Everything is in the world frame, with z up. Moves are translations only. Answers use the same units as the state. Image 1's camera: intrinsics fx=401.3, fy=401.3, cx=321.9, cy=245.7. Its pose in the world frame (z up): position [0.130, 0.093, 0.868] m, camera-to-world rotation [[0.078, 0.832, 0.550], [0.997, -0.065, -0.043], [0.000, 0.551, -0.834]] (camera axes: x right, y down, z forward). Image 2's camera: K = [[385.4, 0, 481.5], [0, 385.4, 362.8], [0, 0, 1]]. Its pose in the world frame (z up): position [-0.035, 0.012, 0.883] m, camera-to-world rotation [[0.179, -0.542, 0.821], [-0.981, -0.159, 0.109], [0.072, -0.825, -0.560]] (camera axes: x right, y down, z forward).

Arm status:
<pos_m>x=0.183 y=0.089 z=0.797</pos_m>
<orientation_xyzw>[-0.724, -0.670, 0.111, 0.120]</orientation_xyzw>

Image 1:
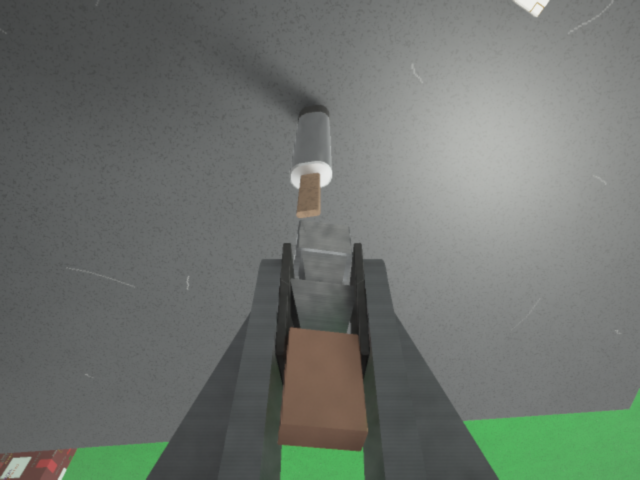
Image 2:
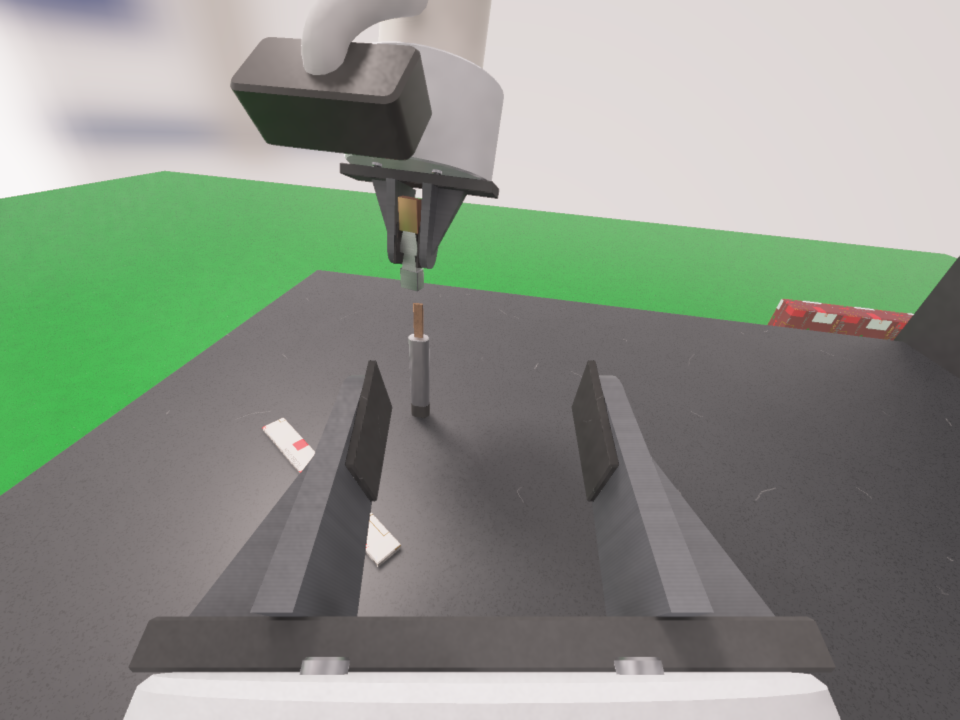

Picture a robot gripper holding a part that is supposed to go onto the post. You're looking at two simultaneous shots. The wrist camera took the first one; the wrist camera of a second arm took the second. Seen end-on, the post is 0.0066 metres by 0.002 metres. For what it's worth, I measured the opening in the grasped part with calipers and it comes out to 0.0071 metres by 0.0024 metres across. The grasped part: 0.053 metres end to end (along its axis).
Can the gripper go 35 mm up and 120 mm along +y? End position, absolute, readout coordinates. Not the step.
x=0.183 y=0.209 z=0.832

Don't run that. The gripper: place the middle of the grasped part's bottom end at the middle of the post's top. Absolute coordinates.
x=0.182 y=0.085 z=0.787

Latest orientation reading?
[-0.724, -0.670, 0.111, 0.120]
